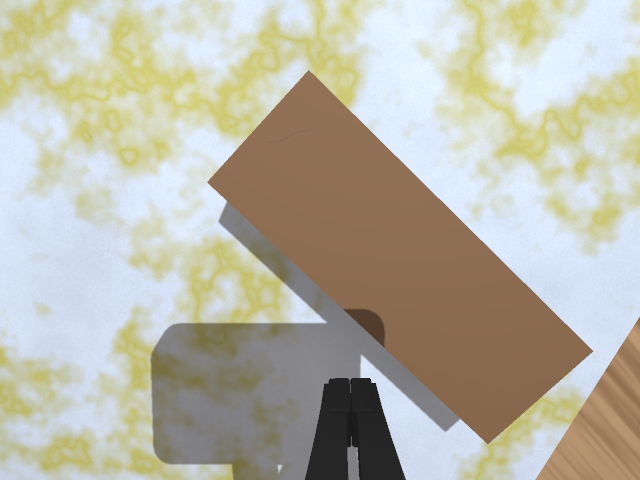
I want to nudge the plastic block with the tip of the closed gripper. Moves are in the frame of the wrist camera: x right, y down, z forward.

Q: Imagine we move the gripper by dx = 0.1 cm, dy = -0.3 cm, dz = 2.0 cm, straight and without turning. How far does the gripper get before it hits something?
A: All the way

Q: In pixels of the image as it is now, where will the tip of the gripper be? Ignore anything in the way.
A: (348, 369)

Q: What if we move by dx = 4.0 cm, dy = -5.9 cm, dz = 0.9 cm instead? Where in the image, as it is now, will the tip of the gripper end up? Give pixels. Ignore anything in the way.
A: (459, 221)
